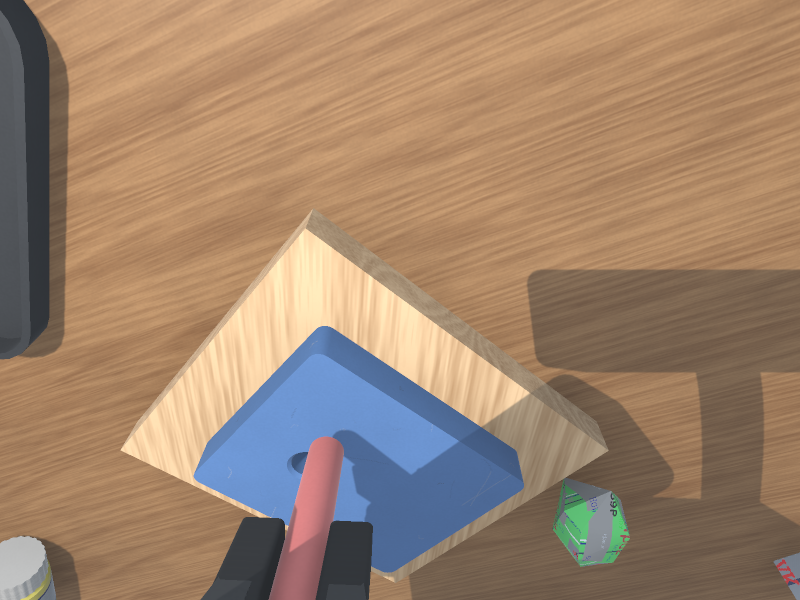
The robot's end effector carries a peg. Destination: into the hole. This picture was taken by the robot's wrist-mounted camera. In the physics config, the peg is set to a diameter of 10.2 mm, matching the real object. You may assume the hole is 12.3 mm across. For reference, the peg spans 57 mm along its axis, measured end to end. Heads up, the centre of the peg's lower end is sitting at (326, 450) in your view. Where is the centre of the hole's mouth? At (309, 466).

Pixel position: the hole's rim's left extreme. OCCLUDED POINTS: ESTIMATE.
(290, 464)

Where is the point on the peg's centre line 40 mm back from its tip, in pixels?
(304, 555)

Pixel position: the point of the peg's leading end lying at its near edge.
(329, 437)

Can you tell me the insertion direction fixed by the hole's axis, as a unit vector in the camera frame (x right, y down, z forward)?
[0.02, -0.54, 0.84]

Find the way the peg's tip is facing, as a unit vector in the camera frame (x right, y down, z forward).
[-0.01, -0.31, 0.95]

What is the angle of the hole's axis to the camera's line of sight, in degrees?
51°

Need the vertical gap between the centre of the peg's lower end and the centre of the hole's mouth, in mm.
10.4 mm

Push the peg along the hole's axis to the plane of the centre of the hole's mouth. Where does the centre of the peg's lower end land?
(331, 424)

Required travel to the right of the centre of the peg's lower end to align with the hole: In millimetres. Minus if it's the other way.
-4.5

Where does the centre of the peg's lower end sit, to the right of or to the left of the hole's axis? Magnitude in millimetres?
Right, 4.5 mm

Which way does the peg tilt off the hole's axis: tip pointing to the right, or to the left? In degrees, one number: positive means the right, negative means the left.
2

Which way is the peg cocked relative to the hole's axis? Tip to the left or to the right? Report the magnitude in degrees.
Right, 2°

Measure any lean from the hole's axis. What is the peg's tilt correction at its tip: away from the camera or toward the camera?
The tip needs 15° toward the camera.

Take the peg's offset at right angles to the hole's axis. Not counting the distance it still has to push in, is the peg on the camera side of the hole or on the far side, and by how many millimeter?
On the camera side, 21.7 mm.

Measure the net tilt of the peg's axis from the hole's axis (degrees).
15°
